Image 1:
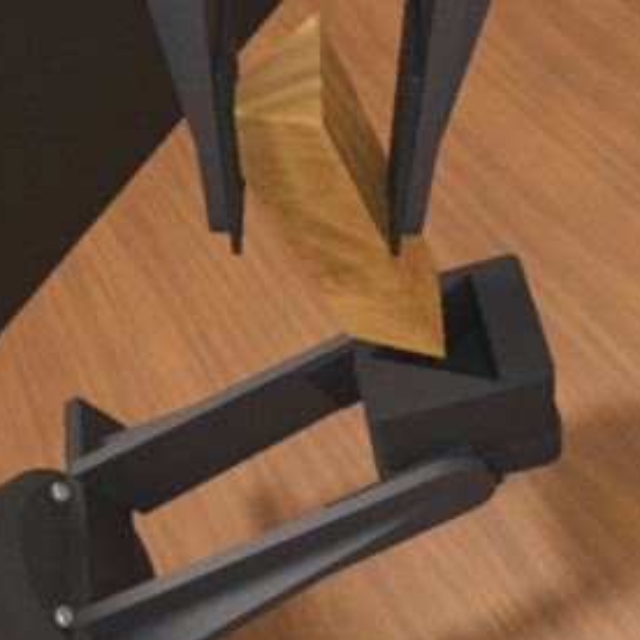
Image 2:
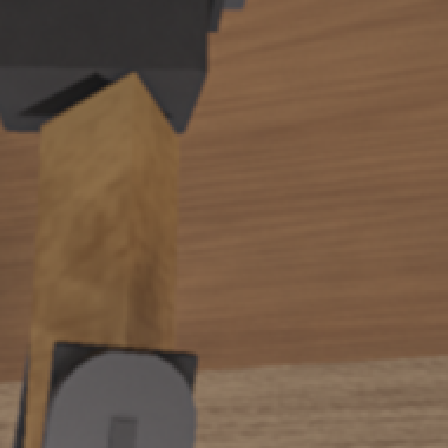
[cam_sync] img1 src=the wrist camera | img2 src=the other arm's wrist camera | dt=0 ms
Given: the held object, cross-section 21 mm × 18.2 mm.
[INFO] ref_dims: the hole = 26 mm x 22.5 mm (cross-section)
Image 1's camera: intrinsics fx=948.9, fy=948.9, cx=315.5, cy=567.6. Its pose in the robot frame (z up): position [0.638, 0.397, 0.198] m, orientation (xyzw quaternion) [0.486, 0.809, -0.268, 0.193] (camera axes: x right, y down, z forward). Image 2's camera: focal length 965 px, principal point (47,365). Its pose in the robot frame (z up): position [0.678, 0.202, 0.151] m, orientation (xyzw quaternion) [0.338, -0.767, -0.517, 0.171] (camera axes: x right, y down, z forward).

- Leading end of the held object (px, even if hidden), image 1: (411,321)
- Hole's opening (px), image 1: (445,335)
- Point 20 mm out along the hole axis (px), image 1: (434,260)
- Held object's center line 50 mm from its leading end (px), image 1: (300,122)
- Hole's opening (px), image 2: (94,105)
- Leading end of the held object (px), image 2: (118,110)
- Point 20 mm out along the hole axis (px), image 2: (91,237)
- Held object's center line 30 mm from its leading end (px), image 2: (111,309)
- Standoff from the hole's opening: 2.3 mm
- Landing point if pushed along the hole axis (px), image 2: (118,94)
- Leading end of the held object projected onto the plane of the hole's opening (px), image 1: (412,329)
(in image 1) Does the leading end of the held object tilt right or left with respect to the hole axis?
Right
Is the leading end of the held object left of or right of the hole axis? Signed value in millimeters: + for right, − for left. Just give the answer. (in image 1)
-5.8
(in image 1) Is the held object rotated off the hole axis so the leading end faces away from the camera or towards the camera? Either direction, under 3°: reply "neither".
neither
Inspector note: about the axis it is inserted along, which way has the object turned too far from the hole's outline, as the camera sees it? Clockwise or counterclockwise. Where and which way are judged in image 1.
clockwise
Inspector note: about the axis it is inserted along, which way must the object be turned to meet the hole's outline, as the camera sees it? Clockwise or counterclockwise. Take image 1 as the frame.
counterclockwise
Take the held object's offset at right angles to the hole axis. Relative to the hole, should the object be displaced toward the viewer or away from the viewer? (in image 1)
Toward the viewer
